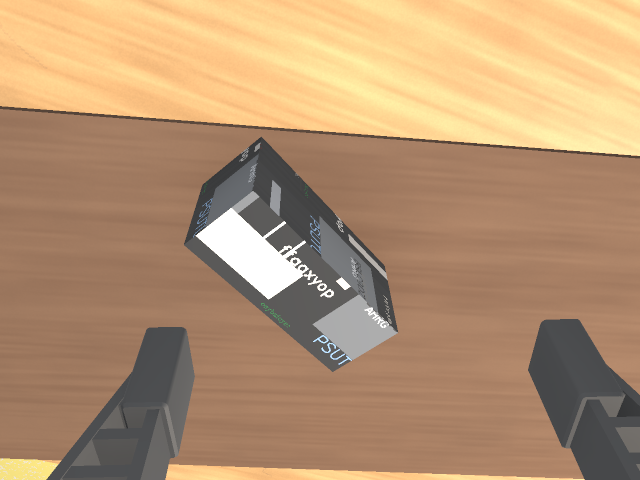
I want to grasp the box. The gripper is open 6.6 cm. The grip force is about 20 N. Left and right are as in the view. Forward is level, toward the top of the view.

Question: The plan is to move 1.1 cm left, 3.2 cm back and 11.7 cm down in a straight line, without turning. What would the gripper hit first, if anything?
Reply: The box
